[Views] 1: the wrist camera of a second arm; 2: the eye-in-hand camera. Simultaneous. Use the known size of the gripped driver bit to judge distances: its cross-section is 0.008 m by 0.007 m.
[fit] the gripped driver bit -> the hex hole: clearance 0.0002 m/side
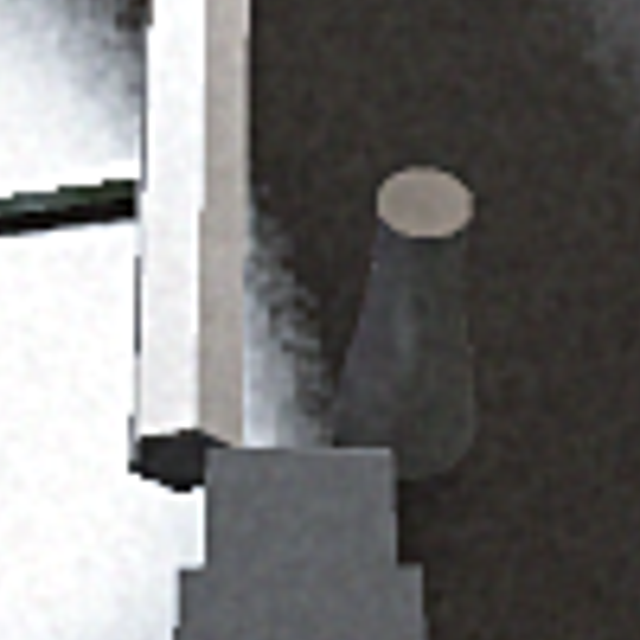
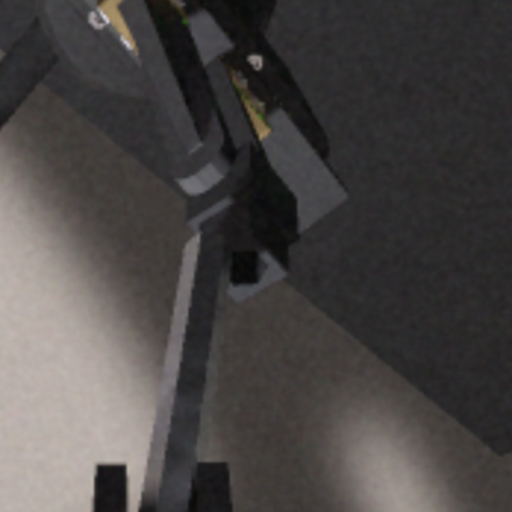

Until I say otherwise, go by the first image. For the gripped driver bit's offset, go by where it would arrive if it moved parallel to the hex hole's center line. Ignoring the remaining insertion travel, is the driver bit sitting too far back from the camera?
No.
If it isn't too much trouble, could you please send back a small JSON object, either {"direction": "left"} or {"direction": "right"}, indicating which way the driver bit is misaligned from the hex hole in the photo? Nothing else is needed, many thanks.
{"direction": "left"}
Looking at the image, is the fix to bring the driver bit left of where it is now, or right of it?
The fix is to bring it right.
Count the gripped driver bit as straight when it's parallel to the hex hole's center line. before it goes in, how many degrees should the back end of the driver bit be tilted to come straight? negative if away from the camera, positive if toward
-6°
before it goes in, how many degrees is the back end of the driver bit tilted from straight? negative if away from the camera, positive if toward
+6°
